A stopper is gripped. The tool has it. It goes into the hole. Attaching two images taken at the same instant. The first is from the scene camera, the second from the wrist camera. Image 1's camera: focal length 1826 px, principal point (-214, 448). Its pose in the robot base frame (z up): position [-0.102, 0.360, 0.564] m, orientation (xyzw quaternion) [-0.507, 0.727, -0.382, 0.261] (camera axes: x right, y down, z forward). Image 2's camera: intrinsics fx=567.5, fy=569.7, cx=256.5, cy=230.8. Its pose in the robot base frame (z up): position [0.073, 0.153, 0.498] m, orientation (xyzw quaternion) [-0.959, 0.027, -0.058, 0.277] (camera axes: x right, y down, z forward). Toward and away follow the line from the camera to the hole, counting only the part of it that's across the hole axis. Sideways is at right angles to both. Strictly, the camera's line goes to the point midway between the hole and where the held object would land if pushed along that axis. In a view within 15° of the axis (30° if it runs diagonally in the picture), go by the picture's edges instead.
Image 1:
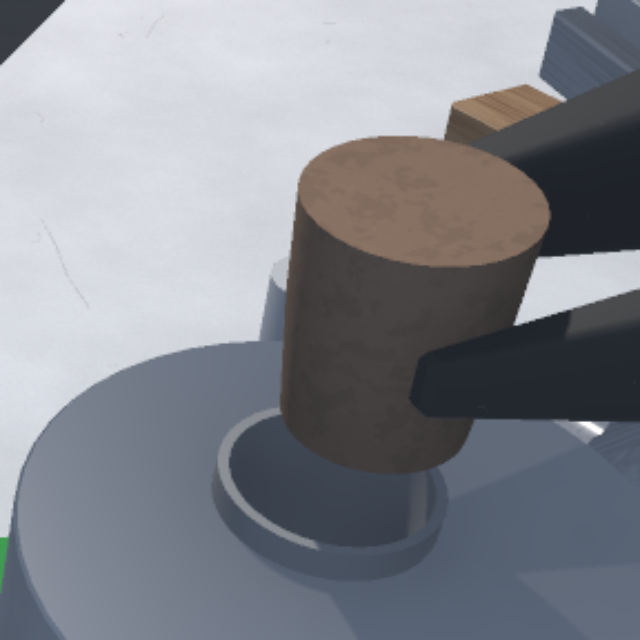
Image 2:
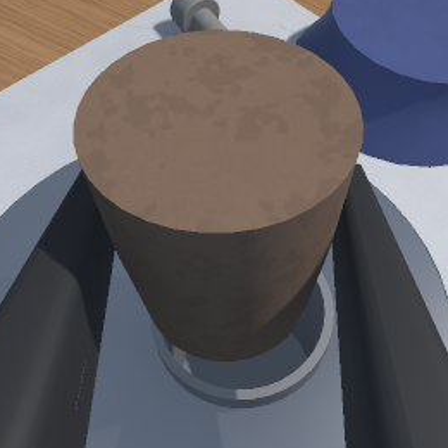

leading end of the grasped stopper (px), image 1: (373, 414)
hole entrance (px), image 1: (332, 476)
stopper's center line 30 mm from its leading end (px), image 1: (411, 247)
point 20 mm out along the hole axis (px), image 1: (361, 375)
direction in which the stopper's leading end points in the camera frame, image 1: [0.03, 0.76, 0.64]
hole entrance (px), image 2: (242, 307)
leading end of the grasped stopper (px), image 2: (227, 285)
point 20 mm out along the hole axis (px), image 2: (239, 254)
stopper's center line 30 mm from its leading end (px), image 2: (221, 164)
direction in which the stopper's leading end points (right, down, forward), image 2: [-0.02, 0.59, 0.81]
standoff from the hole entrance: 14 mm
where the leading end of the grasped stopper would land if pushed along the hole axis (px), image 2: (230, 318)
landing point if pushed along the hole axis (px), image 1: (352, 483)

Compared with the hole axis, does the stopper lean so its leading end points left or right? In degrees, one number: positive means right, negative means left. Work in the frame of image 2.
-1

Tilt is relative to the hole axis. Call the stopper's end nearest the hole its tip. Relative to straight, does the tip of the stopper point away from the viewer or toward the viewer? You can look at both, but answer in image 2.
toward

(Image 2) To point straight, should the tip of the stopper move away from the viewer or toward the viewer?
away

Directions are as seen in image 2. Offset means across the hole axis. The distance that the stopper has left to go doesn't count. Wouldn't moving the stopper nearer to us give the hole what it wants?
No

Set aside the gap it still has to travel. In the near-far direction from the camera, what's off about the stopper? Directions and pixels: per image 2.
It's too near the camera.
